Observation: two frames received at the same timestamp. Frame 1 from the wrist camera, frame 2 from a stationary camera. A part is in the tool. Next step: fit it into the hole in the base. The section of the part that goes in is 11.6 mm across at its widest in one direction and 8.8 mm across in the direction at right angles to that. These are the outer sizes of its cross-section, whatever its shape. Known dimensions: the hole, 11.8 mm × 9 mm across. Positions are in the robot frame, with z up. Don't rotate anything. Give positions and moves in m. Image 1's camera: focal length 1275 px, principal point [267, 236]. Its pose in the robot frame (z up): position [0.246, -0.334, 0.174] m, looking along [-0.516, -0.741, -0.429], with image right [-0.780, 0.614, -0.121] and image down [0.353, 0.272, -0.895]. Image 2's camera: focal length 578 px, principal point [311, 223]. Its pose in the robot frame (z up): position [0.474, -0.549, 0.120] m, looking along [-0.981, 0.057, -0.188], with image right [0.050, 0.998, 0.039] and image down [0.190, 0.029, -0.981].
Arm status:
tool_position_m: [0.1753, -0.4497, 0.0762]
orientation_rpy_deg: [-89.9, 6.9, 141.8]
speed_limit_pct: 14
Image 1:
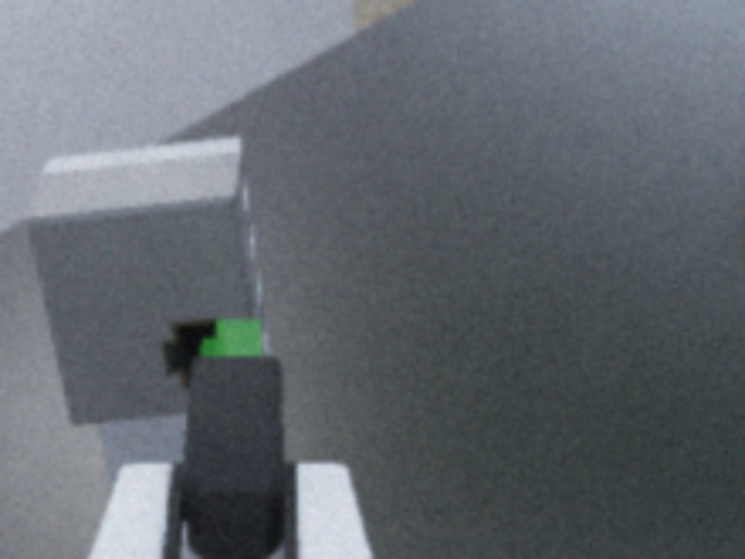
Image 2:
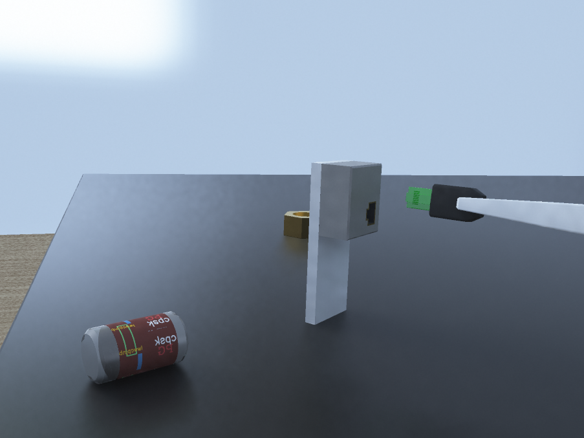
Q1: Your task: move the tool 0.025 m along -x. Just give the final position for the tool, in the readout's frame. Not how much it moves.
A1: [0.1503, -0.4497, 0.0762]
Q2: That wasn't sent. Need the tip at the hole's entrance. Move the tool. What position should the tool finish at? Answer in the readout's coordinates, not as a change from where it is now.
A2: [0.1701, -0.4699, 0.0654]
